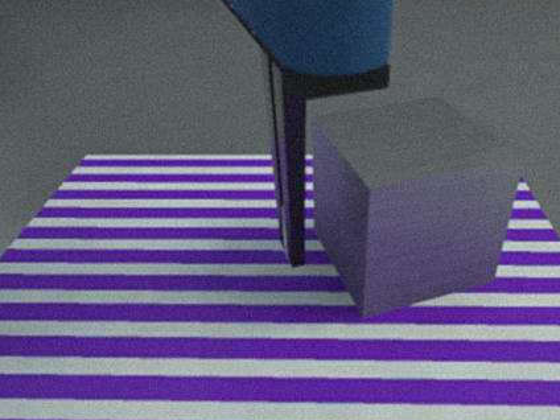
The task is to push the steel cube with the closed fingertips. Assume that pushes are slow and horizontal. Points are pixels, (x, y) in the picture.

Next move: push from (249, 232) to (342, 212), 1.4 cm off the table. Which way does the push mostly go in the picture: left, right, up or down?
right

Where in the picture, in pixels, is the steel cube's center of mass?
(403, 199)

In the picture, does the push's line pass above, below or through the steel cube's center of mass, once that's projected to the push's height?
Above it

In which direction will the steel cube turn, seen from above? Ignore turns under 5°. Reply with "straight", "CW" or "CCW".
CW
